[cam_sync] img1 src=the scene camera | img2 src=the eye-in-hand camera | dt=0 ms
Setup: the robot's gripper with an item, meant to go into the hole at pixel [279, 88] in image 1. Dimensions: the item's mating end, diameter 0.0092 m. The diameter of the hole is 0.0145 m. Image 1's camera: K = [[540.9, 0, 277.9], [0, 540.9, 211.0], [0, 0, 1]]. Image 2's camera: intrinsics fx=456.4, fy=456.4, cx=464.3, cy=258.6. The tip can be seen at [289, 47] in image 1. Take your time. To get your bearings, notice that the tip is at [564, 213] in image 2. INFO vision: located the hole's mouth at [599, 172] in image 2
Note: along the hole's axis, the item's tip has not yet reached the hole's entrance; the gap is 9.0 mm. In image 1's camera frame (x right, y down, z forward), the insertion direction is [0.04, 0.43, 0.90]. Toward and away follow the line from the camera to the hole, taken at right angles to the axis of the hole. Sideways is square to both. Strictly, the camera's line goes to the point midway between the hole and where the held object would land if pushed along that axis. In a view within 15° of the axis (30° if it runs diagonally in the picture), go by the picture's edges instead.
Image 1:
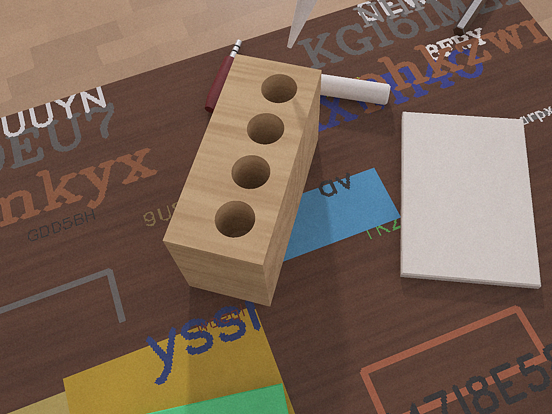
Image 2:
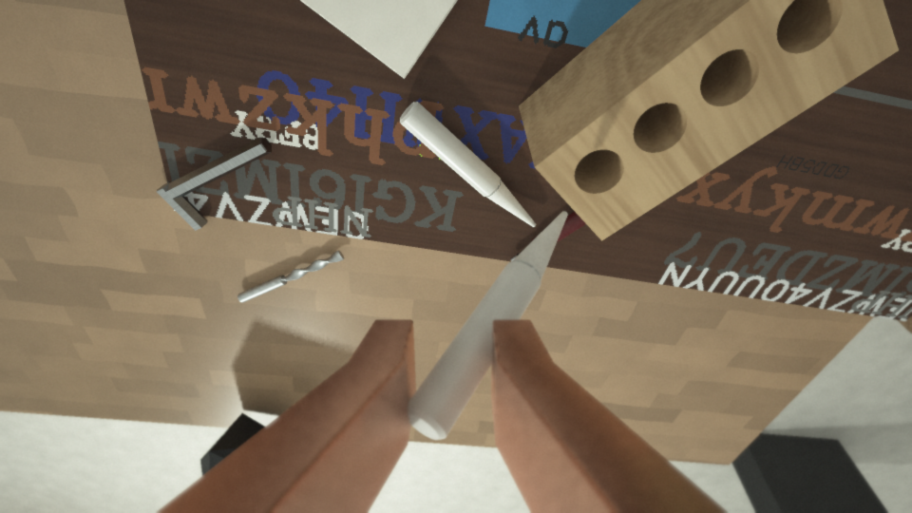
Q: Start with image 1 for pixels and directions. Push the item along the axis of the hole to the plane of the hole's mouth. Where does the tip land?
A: [289, 62]
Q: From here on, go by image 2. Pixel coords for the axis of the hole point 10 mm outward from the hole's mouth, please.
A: [607, 189]
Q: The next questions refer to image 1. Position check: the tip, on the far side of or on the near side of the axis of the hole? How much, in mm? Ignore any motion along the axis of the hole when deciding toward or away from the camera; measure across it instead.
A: 12.9 mm to the far side
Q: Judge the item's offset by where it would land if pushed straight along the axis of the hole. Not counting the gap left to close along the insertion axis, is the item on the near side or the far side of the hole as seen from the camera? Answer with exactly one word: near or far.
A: far
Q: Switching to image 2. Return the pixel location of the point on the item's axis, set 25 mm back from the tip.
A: [527, 269]
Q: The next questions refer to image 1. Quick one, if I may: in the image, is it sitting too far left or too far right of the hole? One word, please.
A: right
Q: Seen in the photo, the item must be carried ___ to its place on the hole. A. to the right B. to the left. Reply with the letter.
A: B
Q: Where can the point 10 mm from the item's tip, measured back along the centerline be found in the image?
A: [298, 23]
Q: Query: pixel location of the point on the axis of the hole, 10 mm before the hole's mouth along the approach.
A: [278, 71]
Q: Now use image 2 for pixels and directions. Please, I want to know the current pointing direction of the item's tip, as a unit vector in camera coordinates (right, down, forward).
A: [0.52, -0.64, 0.57]
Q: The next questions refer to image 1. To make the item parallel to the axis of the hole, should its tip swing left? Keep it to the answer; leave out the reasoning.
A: no
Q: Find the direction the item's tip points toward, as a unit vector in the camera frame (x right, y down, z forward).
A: [-0.33, 0.73, 0.60]
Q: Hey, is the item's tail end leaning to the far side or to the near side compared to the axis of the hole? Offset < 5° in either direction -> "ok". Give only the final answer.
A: far side
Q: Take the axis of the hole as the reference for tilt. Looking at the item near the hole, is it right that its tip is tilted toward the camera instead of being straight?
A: Yes
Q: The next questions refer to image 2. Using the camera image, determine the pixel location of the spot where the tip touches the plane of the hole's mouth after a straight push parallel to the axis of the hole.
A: [559, 197]
